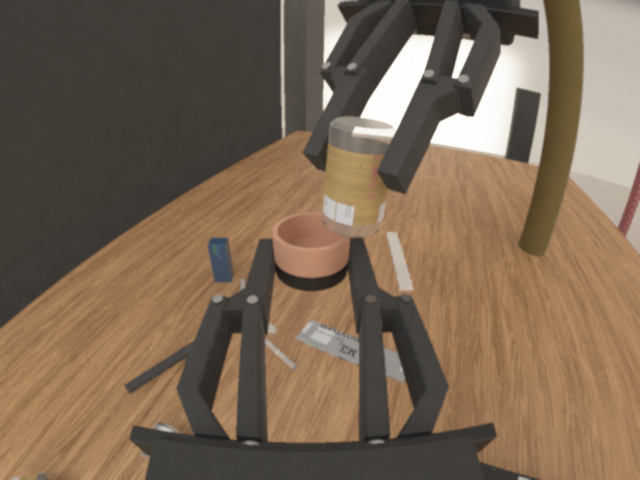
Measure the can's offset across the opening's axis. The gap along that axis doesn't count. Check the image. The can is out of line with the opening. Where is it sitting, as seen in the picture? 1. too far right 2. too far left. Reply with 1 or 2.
1
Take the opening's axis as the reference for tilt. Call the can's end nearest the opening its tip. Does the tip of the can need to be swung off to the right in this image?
Yes.
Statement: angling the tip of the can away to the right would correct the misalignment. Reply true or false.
true
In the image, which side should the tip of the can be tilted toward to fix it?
Right
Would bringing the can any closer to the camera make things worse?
Yes
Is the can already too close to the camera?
Yes
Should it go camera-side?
No.
